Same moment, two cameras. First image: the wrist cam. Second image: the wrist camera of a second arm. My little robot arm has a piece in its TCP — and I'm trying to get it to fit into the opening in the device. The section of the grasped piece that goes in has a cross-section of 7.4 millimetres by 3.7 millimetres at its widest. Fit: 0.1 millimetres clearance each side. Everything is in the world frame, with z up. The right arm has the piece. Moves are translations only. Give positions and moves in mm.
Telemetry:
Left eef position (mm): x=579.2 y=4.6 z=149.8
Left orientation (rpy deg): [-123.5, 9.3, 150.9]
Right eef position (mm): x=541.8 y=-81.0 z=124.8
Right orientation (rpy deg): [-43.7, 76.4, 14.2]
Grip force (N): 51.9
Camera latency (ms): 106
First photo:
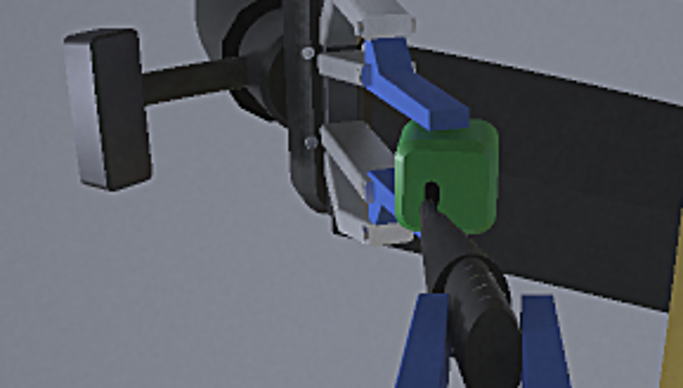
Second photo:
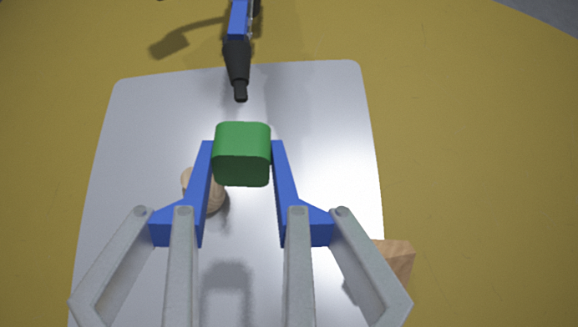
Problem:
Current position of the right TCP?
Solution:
x=541.8 y=-81.0 z=124.8

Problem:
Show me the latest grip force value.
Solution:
51.9 N

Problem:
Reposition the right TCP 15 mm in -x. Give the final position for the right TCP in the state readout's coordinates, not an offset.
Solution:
x=526.8 y=-81.0 z=124.8
